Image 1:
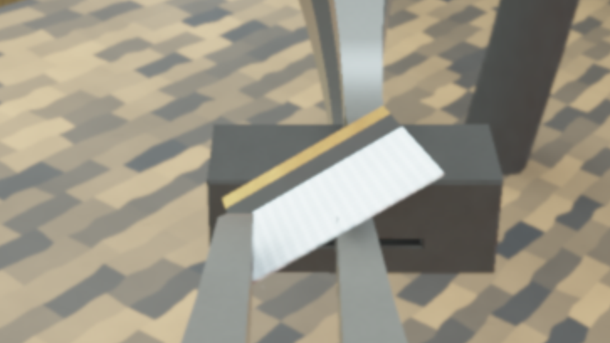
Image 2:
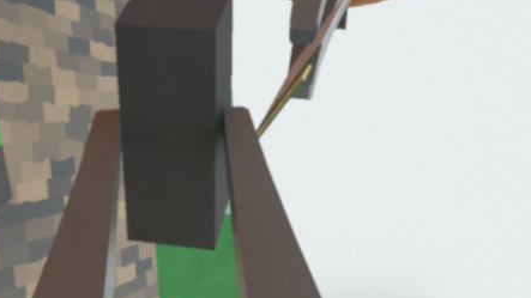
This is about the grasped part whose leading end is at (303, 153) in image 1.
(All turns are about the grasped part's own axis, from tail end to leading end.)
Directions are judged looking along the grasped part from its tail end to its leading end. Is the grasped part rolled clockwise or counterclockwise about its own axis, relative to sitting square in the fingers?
Counterclockwise
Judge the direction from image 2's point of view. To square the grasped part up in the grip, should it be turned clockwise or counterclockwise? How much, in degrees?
29° counterclockwise
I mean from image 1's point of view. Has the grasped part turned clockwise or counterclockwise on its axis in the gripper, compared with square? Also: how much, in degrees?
29° counterclockwise
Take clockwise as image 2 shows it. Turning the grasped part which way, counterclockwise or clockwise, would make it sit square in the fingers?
Counterclockwise
